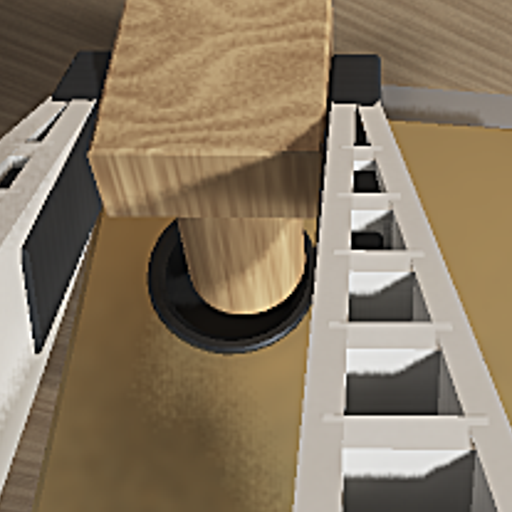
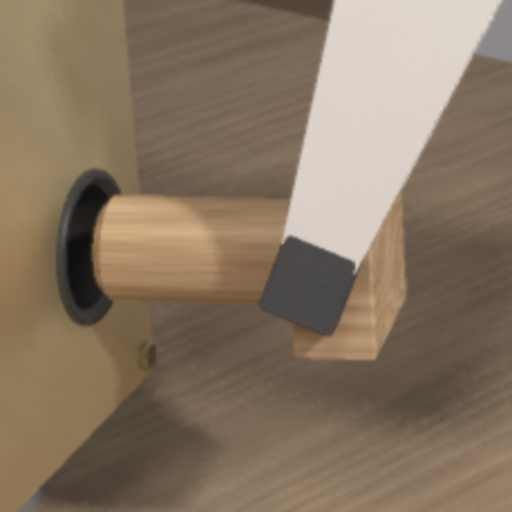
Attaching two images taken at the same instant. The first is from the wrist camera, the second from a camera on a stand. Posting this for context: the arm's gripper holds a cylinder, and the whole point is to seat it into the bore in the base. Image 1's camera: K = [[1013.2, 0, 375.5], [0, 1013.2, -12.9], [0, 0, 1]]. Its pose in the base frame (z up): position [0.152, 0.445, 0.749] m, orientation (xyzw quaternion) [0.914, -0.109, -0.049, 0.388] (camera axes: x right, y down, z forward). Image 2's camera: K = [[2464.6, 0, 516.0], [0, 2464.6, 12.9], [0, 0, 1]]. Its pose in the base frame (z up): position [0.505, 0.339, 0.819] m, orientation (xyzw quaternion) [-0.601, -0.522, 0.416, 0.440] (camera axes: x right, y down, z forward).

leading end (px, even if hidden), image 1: (248, 265)
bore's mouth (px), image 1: (234, 268)
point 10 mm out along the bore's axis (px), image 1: (235, 236)
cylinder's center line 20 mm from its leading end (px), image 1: (238, 196)
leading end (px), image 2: (106, 247)
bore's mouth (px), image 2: (96, 247)
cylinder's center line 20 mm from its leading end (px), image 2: (218, 250)
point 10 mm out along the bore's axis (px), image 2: (149, 250)
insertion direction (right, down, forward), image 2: [-0.97, -0.03, 0.25]
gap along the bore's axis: 3.0 mm
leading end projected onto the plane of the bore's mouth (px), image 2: (90, 246)
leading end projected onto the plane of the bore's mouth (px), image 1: (247, 274)
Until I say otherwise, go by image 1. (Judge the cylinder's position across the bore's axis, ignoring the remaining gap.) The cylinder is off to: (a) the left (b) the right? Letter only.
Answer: b
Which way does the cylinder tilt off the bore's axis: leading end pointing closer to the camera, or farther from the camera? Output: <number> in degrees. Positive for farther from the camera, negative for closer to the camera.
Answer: -0.9
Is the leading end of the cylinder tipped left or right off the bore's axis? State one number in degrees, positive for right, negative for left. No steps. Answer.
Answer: 6.1
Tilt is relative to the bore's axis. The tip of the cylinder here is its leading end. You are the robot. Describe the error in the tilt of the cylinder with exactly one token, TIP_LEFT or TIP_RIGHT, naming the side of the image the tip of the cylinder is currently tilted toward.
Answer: TIP_RIGHT
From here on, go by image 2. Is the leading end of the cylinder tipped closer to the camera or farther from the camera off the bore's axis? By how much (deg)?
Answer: 5.9° closer
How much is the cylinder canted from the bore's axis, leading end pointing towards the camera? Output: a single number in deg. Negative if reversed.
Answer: 5.9
